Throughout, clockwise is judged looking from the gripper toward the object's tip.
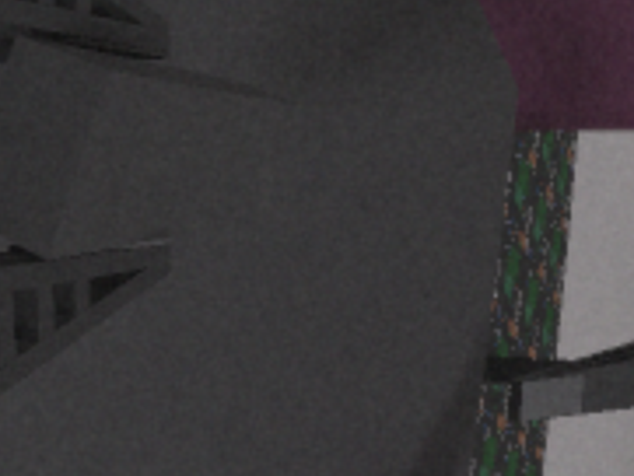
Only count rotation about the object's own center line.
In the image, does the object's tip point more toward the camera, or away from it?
away
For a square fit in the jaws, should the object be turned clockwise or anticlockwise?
anticlockwise
